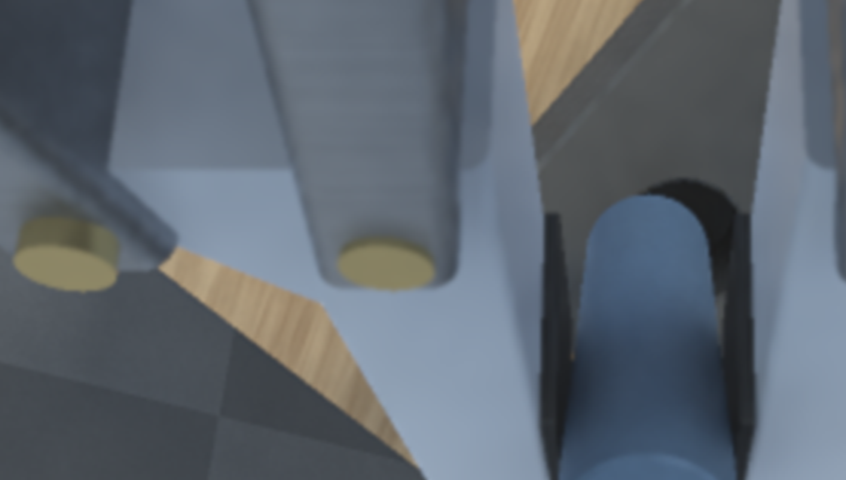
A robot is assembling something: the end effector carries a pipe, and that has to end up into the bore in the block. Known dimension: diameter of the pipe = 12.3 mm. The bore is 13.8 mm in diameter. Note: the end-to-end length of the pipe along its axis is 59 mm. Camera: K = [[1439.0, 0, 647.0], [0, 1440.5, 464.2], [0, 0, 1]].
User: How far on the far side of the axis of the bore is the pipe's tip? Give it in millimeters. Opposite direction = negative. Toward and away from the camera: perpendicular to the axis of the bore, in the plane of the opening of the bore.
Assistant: -1.8

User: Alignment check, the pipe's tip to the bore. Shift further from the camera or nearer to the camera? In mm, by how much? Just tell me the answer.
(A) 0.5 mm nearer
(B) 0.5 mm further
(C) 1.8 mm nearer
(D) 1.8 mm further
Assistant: D

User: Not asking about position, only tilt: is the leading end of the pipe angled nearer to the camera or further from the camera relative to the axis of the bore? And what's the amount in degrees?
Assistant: nearer, 1.2 deg

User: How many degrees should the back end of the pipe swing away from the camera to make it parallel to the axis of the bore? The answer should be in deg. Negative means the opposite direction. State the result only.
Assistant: -1.2

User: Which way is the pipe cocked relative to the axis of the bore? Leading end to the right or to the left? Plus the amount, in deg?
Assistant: right, 1.4 deg

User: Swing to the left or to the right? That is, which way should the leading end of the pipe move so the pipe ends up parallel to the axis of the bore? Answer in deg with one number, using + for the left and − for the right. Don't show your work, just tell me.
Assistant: 1.4

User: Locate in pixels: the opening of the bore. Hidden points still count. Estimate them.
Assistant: (682, 246)

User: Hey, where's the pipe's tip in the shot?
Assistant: (647, 254)

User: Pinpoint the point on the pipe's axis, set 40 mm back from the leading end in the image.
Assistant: (647, 419)

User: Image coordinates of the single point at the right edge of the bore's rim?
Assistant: (746, 238)

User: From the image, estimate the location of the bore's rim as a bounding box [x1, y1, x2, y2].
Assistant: [617, 182, 746, 307]

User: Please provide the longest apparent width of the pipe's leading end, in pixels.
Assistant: 121 px

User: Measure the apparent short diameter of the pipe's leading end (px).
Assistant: 116 px

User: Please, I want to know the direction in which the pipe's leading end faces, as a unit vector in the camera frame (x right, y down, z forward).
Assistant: [0.00, -0.44, 0.90]

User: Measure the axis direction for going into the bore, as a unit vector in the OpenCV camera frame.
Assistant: [-0.02, -0.42, 0.91]

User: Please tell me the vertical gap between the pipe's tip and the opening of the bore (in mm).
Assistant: 7.5 mm

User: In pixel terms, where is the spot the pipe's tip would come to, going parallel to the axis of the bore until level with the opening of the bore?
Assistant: (645, 233)
